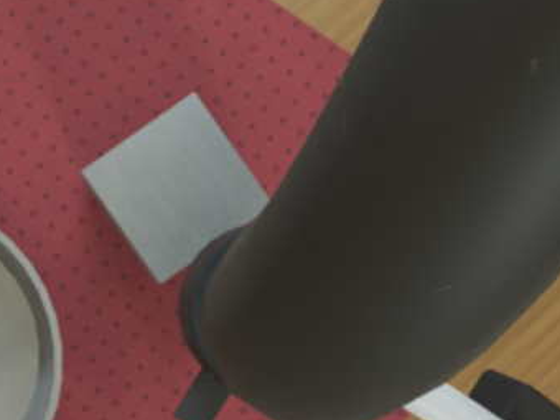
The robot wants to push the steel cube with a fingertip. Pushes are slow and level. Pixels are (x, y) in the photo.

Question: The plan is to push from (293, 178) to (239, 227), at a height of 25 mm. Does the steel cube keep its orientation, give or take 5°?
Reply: No.
